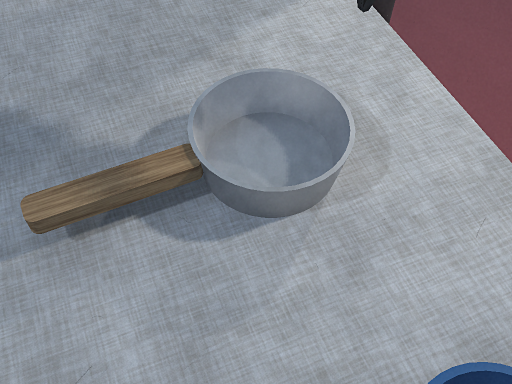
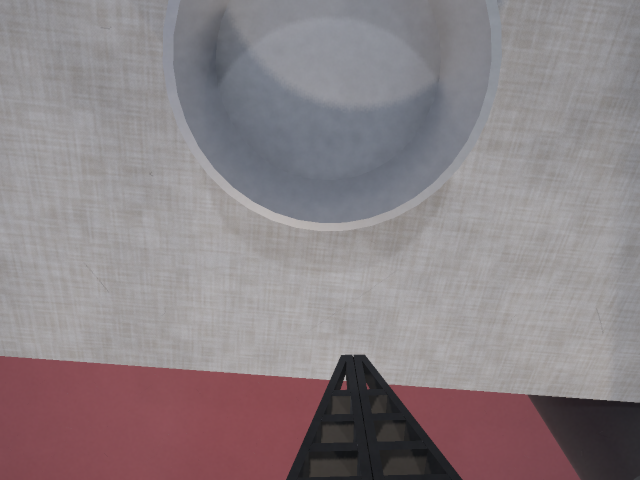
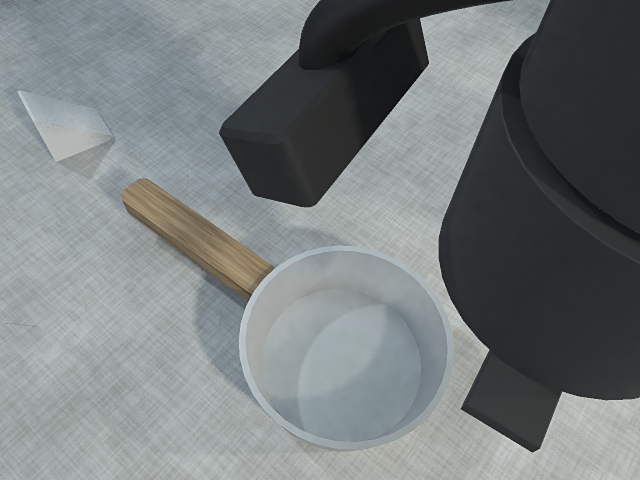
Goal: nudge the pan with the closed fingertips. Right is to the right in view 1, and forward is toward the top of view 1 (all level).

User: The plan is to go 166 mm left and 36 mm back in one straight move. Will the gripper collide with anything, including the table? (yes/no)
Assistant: no
